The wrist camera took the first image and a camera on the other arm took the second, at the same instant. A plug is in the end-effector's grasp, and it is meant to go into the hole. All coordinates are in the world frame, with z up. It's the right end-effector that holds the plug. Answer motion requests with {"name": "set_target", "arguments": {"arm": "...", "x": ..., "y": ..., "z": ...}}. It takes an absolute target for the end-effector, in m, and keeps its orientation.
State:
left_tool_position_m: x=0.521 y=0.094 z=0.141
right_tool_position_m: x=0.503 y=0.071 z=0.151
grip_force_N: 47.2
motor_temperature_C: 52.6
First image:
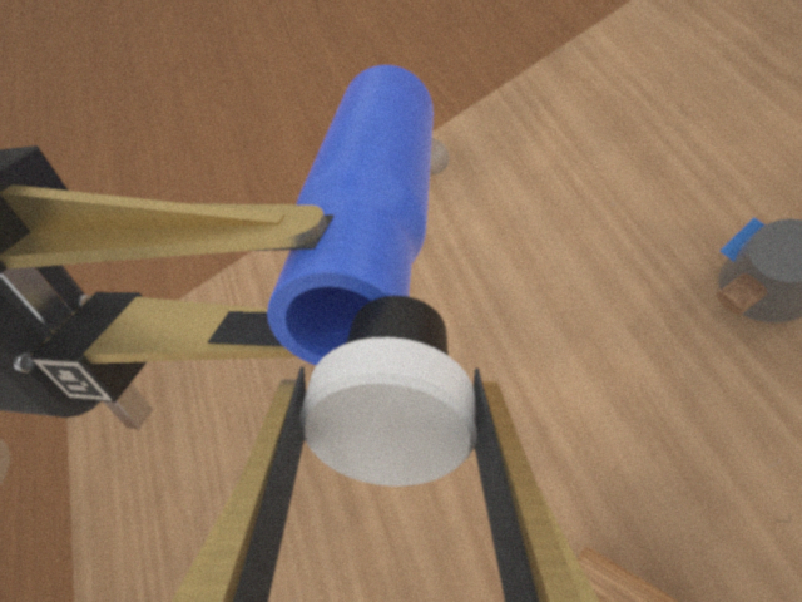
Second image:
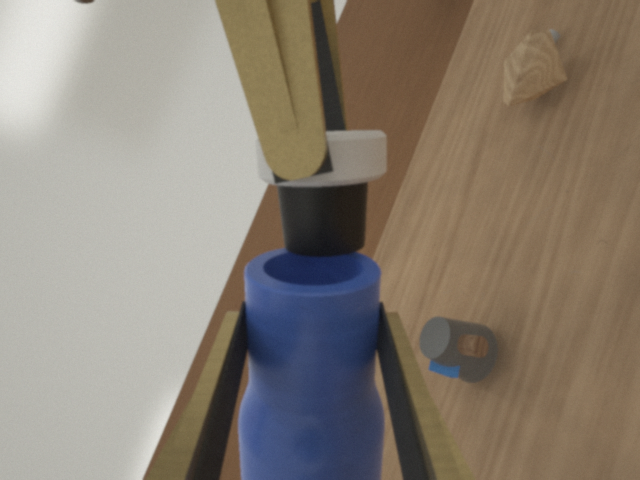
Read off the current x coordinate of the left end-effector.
0.521 m
